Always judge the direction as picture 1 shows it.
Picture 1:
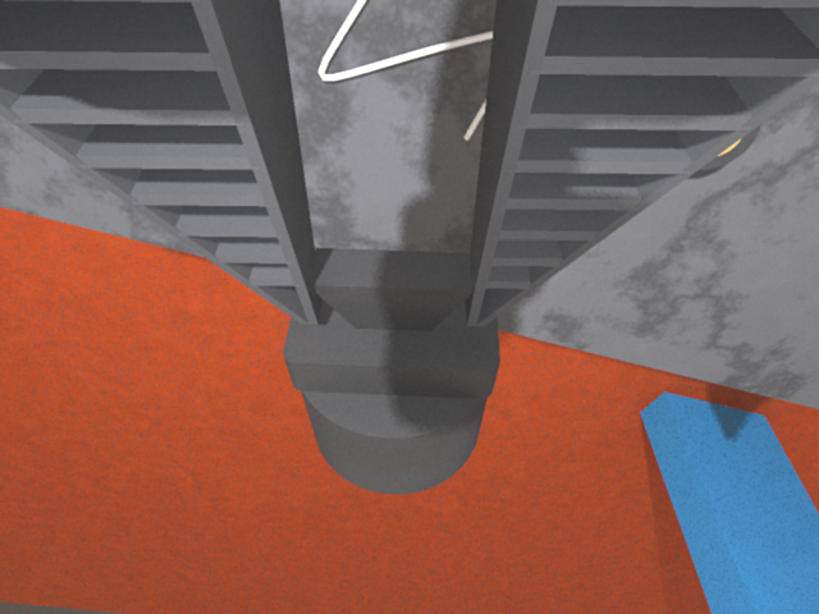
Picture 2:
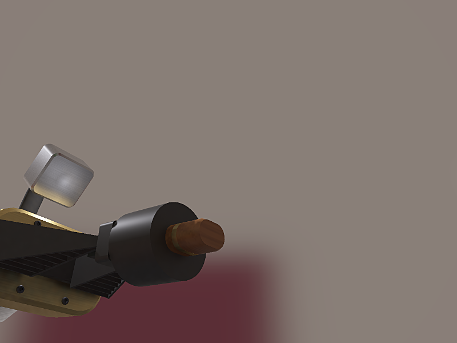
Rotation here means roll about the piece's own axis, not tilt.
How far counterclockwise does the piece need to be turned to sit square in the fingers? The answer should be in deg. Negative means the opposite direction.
+2

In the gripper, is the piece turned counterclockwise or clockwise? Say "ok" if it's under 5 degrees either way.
ok
